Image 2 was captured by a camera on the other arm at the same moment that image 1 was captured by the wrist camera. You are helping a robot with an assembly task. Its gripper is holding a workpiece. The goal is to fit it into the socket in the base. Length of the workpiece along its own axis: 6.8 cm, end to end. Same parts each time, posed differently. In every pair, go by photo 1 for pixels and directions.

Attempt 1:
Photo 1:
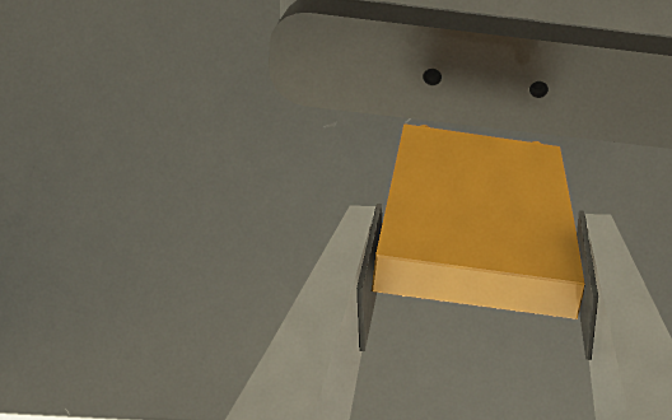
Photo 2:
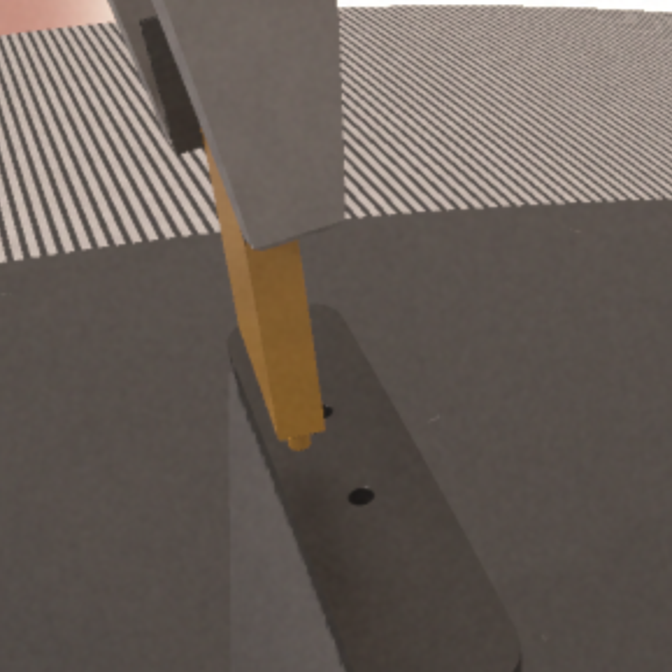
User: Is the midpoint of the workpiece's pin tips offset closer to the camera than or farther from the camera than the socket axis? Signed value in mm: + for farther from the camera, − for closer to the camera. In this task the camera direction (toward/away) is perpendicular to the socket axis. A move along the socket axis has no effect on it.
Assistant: 9.2

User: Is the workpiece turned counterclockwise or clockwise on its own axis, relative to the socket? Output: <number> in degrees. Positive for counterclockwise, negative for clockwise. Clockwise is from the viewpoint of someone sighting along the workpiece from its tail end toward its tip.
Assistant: -2

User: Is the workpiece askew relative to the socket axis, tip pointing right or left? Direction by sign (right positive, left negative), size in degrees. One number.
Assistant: -1

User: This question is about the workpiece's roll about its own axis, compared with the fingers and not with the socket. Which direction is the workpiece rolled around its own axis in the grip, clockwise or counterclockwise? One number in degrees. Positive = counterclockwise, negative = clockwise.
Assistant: -7

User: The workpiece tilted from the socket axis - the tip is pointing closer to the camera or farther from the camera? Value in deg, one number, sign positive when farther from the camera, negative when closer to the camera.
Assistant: 3

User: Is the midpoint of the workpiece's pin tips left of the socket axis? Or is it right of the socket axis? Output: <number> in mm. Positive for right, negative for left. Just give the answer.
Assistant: -1.1

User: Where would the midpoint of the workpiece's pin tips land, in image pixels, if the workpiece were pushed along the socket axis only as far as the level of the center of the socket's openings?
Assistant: (480, 111)

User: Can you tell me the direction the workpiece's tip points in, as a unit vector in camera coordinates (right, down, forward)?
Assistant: [0.01, -0.37, 0.93]

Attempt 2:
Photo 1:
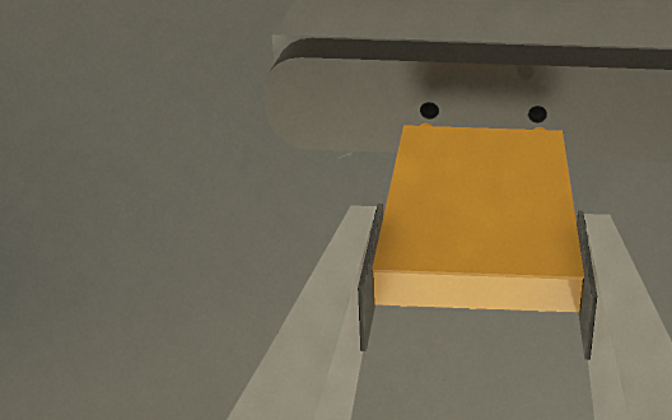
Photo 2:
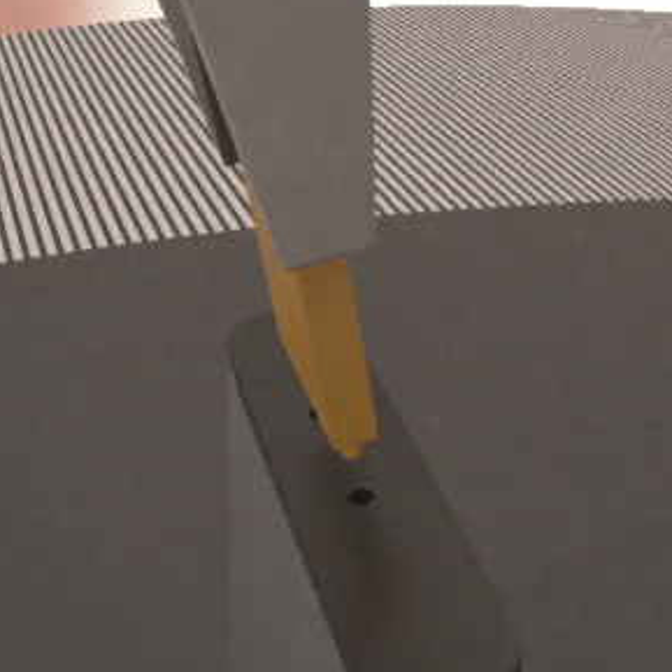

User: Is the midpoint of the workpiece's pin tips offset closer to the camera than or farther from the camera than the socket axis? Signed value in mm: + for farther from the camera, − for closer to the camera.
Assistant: 0.0

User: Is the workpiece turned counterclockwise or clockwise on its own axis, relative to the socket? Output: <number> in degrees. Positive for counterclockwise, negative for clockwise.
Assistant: 0

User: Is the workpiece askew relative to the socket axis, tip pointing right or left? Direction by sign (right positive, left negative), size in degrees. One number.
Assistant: 0

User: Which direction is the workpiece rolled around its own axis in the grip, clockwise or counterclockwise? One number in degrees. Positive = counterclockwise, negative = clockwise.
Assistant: 0

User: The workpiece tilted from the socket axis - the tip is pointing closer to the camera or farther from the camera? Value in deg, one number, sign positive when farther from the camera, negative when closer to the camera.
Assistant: 0

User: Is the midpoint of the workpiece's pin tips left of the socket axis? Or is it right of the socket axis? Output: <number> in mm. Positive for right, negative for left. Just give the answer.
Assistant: 0.0

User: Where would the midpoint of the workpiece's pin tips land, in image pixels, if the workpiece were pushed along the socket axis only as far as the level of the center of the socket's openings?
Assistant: (483, 112)

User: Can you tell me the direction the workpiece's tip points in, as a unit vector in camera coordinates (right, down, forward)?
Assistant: [0.02, -0.42, 0.91]

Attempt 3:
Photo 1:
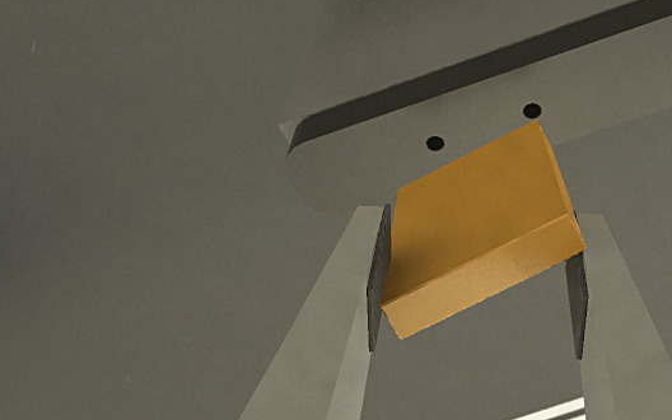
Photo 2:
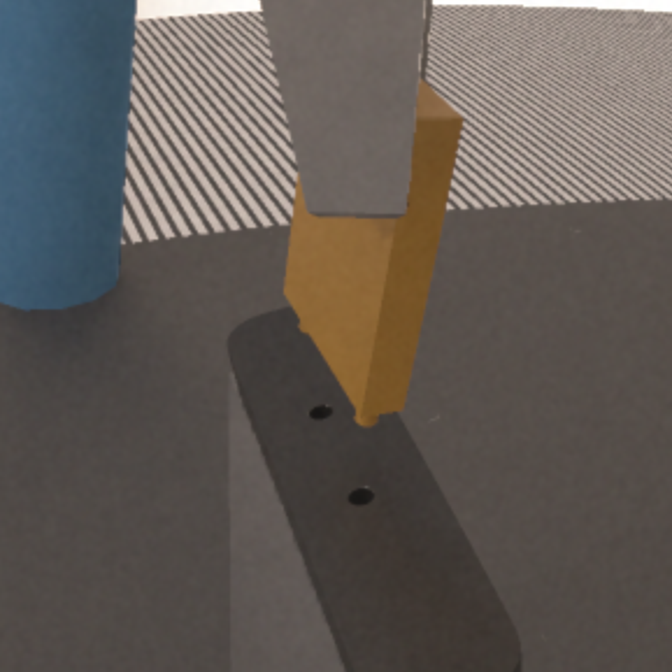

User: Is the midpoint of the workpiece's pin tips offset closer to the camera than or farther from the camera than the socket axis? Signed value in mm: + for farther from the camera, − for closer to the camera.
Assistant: -1.8

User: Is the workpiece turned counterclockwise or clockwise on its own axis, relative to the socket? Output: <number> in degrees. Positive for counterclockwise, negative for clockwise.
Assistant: 6

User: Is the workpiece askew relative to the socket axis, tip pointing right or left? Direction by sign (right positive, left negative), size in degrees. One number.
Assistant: -1

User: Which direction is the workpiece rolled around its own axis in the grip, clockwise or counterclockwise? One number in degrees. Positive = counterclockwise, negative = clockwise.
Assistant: 29

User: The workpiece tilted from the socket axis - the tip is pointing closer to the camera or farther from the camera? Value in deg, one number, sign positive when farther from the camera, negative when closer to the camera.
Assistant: 16

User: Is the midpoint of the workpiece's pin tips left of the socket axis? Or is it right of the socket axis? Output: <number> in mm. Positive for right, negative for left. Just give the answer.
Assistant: -3.0

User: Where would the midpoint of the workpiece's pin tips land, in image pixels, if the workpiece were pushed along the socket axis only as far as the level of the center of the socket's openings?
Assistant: (472, 123)

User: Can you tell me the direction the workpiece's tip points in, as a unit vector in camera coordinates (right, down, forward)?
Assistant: [-0.03, -0.26, 0.97]

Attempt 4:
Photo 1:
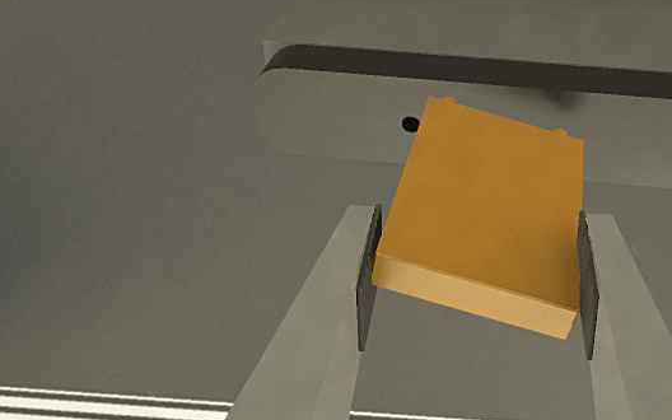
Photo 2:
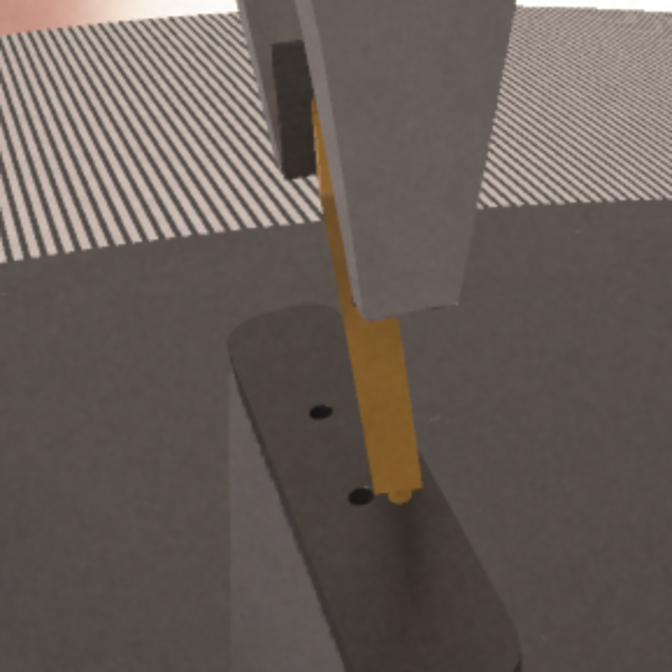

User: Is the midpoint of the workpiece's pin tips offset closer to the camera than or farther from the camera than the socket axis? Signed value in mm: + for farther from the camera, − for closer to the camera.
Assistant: -10.8

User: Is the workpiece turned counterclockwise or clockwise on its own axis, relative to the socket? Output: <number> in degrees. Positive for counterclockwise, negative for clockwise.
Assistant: -13

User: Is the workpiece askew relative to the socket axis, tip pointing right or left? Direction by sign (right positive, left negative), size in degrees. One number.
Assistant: 0

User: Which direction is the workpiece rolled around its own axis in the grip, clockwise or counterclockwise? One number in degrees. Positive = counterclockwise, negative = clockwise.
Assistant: -13

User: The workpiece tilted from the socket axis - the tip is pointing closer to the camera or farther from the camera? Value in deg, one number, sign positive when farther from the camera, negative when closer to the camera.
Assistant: 0

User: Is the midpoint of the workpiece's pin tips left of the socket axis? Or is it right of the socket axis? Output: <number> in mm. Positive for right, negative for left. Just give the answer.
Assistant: 10.2

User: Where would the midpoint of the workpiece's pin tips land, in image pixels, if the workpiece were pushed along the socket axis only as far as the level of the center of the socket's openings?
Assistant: (506, 105)

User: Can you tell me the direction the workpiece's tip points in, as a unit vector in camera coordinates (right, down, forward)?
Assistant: [0.13, -0.49, 0.86]
